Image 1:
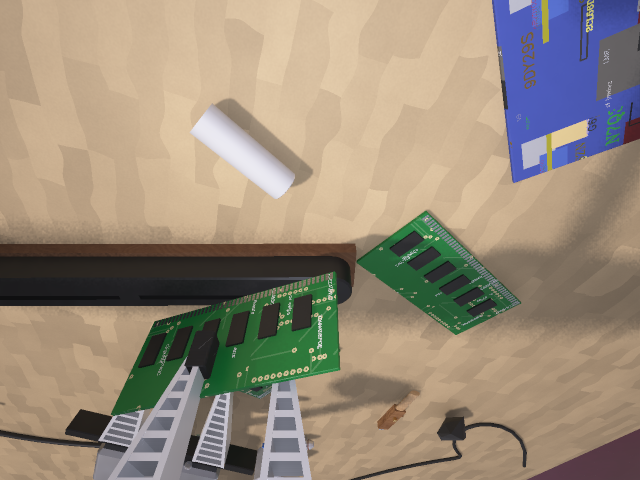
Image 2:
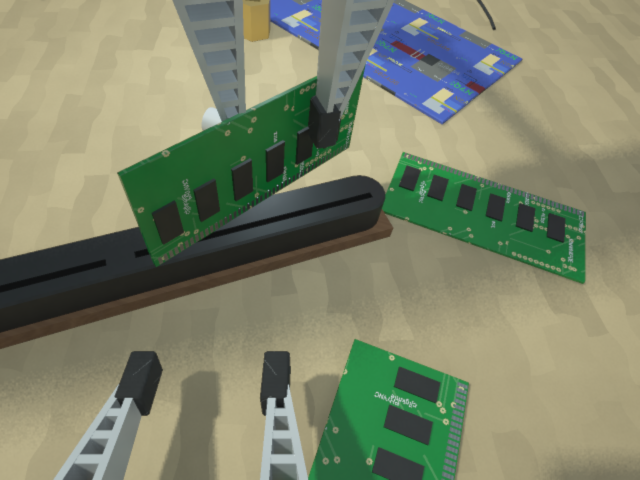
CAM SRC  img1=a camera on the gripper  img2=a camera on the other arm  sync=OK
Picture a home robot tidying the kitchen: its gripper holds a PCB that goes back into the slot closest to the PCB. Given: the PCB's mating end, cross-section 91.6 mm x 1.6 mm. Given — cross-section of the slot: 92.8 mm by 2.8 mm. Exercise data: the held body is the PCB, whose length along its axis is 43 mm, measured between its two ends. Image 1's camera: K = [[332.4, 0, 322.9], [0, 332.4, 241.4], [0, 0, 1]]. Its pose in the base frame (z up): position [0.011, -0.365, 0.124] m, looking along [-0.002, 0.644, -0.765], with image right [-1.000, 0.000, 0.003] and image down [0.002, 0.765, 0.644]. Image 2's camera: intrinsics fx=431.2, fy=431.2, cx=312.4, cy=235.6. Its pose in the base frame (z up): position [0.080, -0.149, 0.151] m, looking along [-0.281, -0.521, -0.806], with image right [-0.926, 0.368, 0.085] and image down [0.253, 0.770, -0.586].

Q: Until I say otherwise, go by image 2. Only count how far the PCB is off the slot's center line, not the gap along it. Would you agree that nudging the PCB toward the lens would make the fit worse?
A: No
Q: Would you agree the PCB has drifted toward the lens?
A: No
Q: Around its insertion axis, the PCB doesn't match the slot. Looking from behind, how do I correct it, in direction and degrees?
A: Clockwise by 21.5°
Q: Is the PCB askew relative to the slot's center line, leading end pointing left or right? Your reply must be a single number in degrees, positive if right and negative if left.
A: 0.2
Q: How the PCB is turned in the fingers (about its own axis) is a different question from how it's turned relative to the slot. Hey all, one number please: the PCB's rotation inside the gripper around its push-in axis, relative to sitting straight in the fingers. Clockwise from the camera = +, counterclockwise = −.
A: -21.5°
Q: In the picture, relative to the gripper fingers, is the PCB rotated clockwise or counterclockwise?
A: It's rotated counterclockwise.
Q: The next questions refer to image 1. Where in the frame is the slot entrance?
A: (238, 297)
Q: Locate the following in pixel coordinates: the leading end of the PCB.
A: (239, 298)
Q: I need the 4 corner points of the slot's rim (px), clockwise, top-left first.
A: (141, 295), (334, 295), (334, 299), (143, 299)
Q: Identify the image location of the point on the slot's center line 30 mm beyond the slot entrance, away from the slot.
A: (224, 355)
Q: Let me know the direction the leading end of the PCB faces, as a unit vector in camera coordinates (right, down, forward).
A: [0.00, -0.64, 0.77]
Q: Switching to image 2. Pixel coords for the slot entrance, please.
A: (262, 222)
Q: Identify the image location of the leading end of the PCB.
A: (263, 198)
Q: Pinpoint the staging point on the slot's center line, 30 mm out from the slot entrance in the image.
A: (261, 165)
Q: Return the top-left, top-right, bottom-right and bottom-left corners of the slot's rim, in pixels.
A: (137, 250), (367, 192), (370, 197), (138, 257)
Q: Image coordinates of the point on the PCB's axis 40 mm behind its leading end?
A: (262, 111)
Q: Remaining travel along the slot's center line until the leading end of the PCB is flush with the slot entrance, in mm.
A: 6.0 mm
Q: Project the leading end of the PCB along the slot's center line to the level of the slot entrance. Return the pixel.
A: (263, 209)
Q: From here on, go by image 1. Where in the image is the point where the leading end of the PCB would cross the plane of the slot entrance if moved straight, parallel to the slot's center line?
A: (241, 288)
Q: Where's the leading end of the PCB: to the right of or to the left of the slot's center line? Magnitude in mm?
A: Right, 0.5 mm
